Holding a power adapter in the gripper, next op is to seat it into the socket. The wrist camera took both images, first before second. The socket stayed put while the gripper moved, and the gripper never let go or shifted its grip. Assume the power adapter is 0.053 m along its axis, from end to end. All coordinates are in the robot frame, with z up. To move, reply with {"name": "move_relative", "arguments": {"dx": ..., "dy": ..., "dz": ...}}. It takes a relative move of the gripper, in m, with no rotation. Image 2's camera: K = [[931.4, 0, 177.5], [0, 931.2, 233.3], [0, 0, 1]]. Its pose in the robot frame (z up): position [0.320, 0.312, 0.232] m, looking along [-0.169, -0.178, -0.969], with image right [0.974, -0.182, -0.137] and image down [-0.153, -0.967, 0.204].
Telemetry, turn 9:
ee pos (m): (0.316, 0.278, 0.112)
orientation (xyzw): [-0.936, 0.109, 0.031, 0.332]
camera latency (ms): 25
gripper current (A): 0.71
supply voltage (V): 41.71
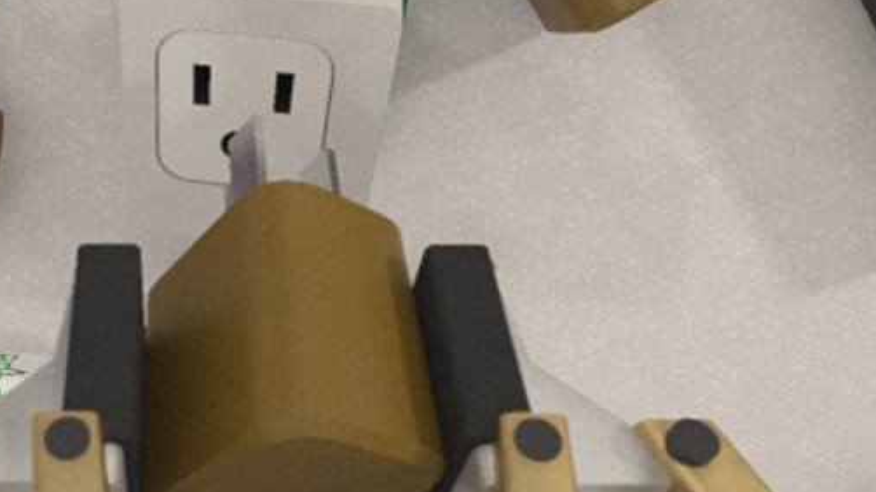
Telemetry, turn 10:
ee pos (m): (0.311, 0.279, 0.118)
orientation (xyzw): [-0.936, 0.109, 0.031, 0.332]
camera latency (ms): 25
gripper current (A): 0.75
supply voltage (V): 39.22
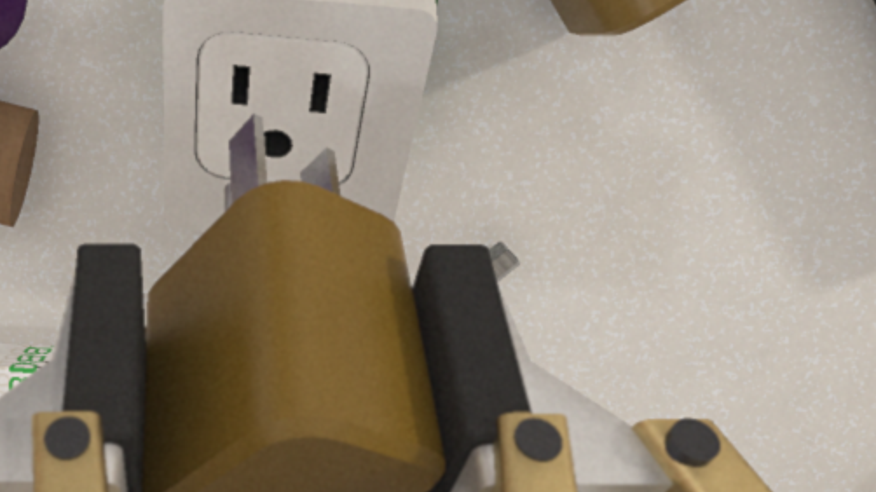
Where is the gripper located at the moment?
(0.311, 0.279, 0.118)

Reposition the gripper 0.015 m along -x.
{"name": "move_relative", "arguments": {"dx": -0.015, "dy": 0.000, "dz": 0.000}}
